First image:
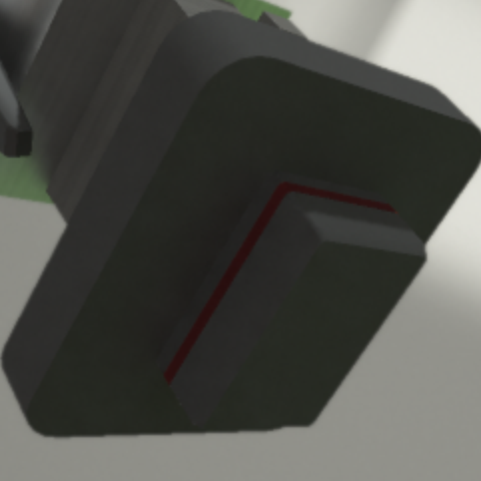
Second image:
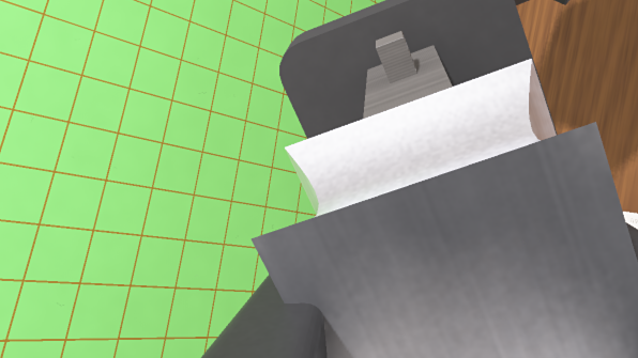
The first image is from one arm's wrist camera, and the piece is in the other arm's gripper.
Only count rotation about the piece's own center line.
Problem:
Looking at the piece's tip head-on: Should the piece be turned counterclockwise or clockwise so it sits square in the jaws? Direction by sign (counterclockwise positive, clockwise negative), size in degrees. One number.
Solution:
18

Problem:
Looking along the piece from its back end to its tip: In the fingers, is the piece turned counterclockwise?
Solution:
Yes

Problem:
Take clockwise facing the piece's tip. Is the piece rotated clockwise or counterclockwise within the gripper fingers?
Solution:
Clockwise
